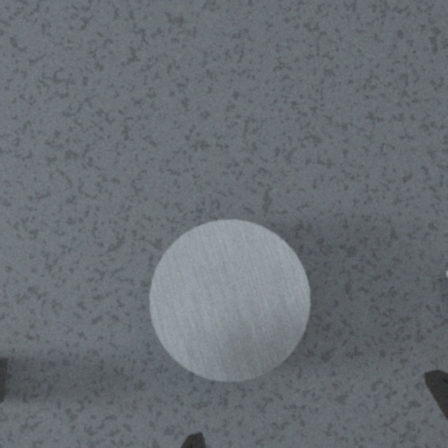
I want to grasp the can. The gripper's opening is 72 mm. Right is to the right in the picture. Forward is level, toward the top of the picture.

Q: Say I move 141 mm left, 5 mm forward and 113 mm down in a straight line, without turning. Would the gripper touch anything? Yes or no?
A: No
